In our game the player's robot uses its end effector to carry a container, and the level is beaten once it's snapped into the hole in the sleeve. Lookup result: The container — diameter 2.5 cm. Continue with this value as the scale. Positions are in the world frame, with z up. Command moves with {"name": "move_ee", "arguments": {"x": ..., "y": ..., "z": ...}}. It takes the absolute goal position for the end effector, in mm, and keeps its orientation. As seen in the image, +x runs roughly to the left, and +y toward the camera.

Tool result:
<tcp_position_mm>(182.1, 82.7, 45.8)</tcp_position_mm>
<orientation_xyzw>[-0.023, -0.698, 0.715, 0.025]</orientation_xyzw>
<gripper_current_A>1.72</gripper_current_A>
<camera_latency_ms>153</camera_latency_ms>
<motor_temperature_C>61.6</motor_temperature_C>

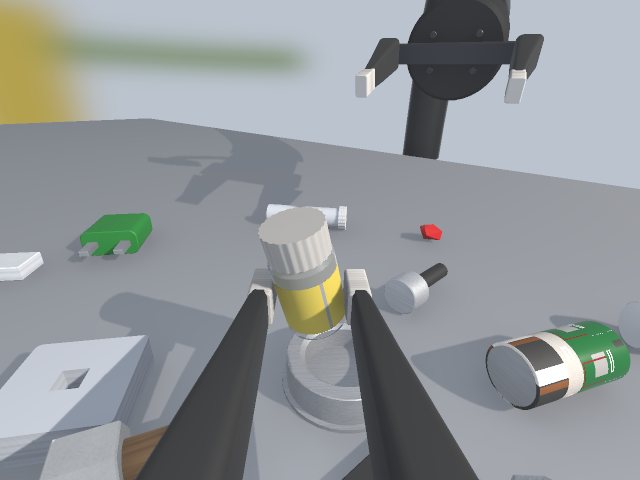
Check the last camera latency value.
153 ms
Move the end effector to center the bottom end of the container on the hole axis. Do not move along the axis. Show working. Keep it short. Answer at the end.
Now at (182.1, 82.7, 45.8)
Move by (-11.4, 3.6, 0.0)
x: 182.1 - 11.4 = 170.7
y: 82.7 + 3.6 = 86.3
z: 45.8 + 0.0 = 45.8
So: {"name": "move_ee", "arguments": {"x": 170.7, "y": 86.3, "z": 45.8}}
